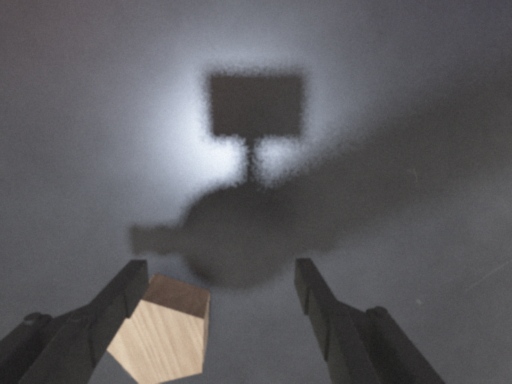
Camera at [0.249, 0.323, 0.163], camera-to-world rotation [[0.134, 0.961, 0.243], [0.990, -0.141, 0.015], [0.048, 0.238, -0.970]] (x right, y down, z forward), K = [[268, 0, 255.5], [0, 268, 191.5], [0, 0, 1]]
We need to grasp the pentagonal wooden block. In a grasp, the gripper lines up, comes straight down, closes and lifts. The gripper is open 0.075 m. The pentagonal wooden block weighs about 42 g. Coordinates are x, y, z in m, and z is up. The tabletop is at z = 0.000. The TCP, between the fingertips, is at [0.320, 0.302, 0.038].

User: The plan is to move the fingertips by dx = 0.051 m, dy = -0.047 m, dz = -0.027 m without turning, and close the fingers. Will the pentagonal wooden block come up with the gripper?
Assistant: Yes.
